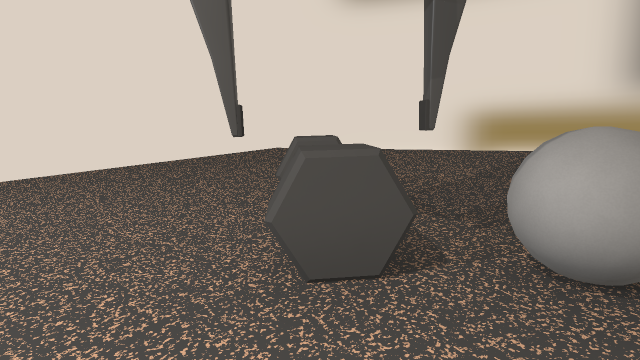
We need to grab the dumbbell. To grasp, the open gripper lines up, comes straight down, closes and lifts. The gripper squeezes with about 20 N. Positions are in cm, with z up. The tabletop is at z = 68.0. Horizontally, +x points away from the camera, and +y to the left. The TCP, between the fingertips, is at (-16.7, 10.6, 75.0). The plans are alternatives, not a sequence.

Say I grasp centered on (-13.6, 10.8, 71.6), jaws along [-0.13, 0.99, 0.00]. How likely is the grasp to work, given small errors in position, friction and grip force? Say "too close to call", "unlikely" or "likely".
unlikely

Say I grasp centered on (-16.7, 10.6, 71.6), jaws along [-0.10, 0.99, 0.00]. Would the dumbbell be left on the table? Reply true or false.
true

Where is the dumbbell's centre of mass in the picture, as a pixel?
(323, 183)

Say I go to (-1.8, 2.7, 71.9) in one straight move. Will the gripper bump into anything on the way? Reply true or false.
true
